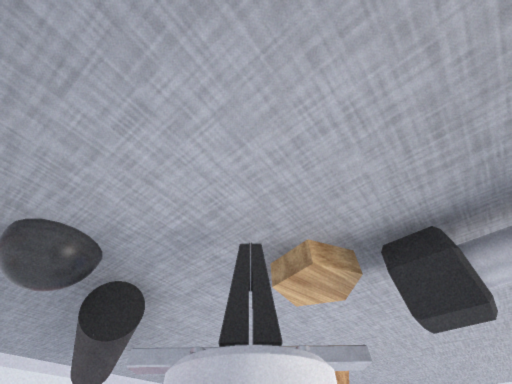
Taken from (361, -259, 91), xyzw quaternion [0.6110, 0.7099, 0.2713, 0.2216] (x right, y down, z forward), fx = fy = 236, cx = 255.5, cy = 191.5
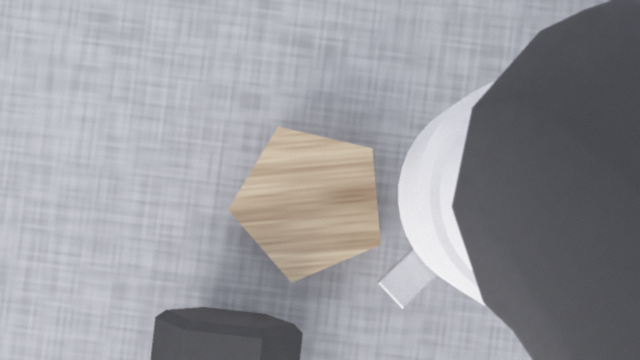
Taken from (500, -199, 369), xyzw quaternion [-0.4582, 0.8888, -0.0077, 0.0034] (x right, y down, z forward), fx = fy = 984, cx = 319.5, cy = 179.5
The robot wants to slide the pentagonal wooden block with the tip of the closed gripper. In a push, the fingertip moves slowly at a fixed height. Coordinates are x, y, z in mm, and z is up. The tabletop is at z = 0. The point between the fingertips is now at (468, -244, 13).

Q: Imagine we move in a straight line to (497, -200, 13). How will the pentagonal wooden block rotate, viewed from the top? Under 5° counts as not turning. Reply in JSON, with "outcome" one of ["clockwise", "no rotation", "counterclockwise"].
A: {"outcome": "no rotation"}
